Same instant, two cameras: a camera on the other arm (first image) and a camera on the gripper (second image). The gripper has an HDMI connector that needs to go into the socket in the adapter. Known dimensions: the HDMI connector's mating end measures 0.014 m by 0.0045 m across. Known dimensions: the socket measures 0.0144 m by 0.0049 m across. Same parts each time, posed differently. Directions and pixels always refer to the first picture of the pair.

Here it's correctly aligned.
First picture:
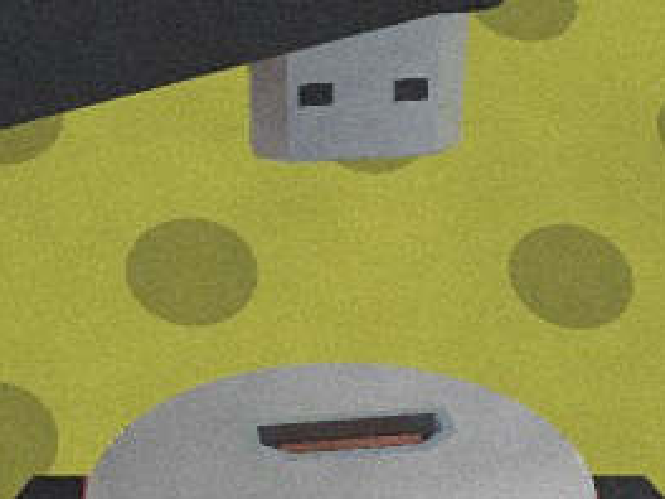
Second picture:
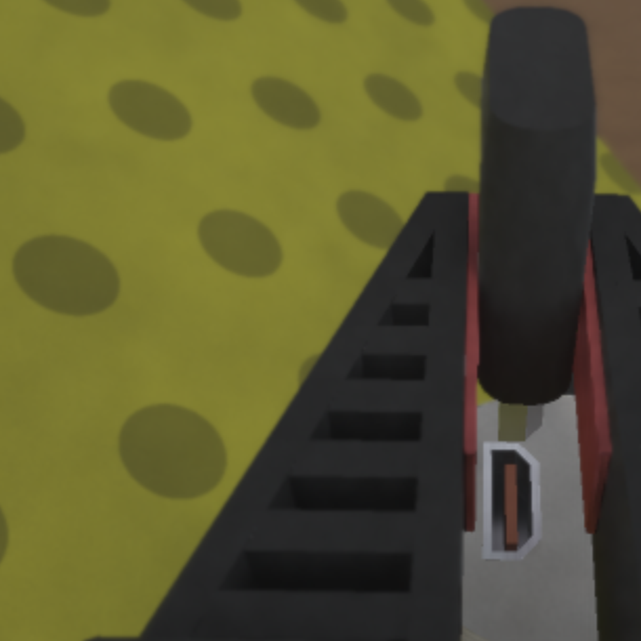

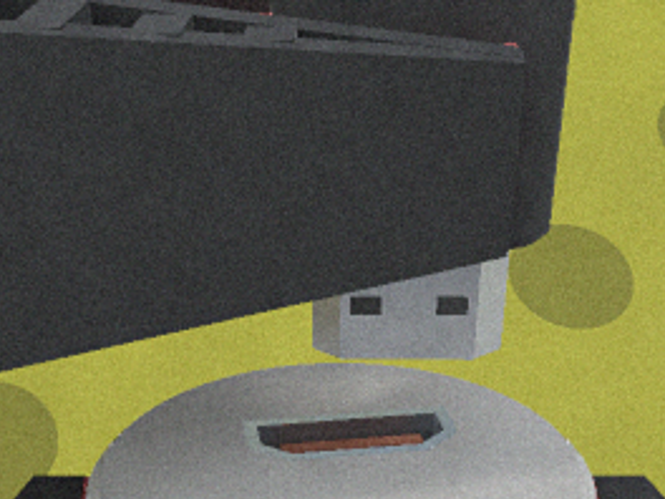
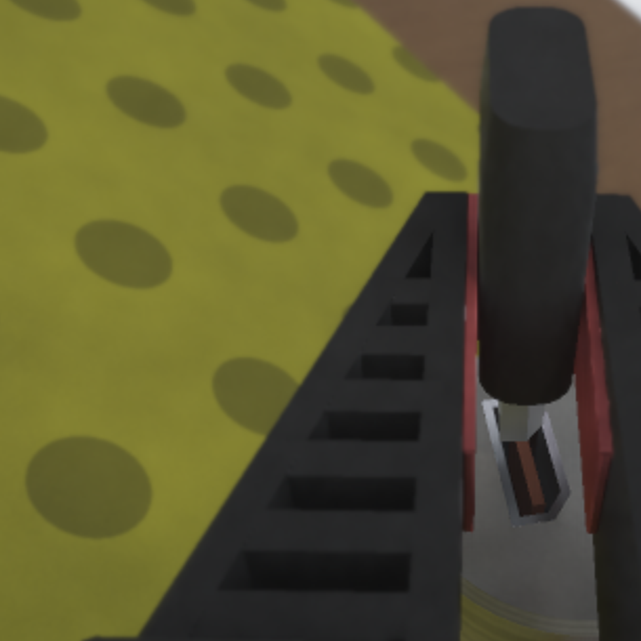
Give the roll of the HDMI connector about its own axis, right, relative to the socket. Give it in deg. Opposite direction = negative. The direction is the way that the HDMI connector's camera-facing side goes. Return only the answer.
-10
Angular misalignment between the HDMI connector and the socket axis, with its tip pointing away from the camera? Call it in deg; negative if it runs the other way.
0

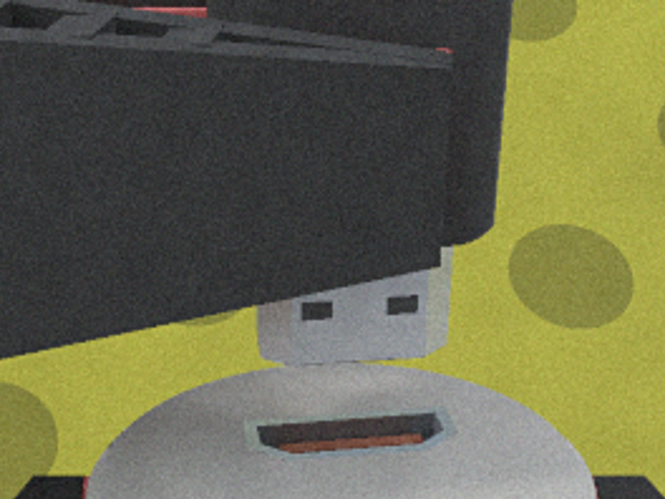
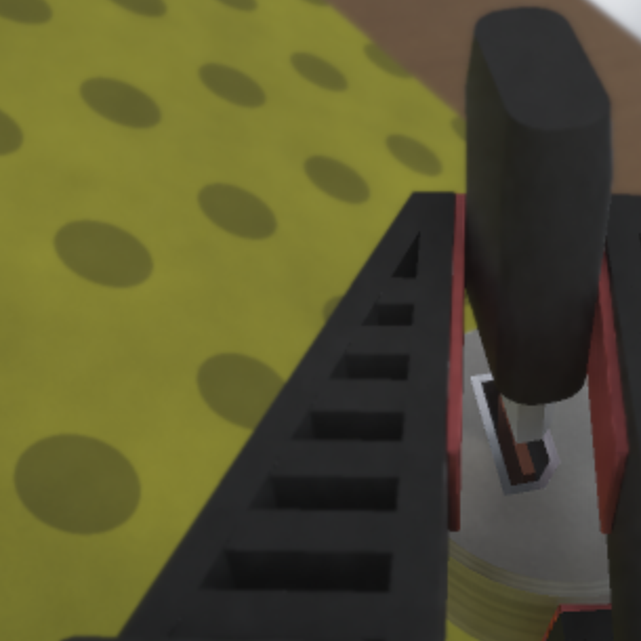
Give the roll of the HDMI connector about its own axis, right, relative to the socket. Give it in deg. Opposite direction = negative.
0
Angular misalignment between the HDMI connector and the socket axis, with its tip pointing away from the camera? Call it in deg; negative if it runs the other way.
0
